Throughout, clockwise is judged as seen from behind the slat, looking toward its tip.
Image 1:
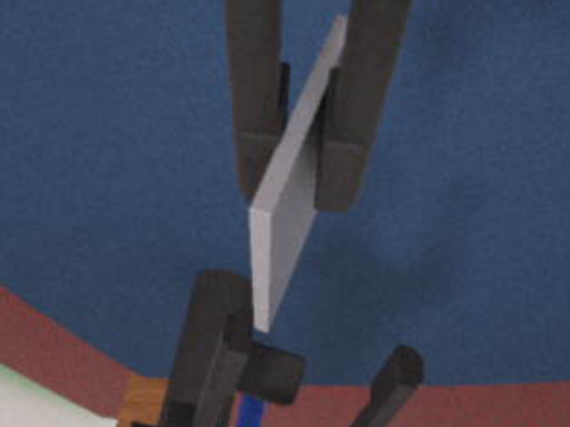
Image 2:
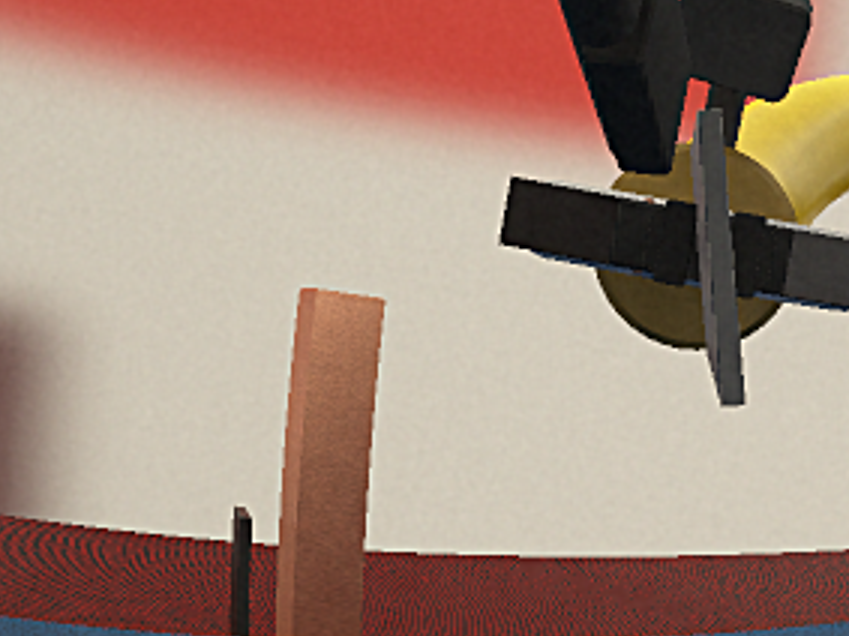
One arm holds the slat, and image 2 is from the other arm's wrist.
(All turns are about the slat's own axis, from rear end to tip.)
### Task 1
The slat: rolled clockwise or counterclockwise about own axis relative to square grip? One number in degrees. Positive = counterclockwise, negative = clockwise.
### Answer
-15

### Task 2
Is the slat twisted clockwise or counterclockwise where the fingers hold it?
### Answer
Clockwise
